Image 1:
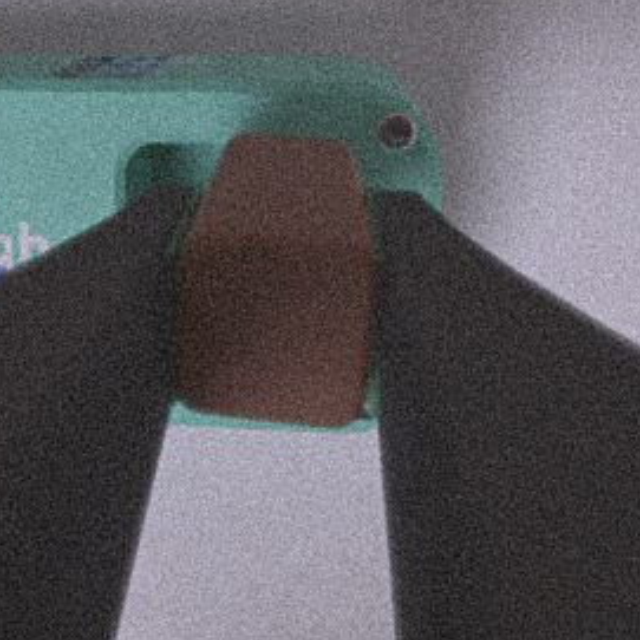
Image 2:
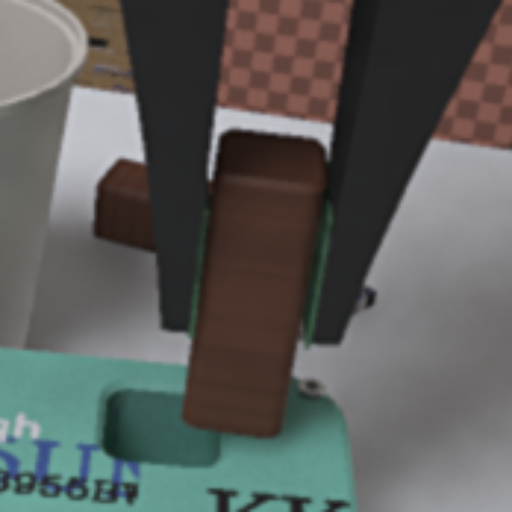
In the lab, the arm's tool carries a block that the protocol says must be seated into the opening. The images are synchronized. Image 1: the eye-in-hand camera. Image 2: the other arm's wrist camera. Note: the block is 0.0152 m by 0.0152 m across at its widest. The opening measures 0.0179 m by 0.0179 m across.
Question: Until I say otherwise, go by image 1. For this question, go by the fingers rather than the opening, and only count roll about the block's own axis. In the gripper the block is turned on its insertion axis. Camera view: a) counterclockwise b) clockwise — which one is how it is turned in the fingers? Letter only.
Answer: b
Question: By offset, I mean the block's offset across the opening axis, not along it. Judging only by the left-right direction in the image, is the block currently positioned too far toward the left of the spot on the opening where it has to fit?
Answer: No
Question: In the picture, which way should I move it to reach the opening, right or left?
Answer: left
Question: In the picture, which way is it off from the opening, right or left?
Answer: right
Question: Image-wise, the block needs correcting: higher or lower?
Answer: Lower
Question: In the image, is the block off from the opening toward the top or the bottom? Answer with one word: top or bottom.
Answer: top
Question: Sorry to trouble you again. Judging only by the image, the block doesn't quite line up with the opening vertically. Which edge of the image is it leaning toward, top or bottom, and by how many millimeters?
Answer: Top, 3.2 mm
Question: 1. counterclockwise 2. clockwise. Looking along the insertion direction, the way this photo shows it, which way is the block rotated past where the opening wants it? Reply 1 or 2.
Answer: 2
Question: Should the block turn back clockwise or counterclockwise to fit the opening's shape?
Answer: counterclockwise
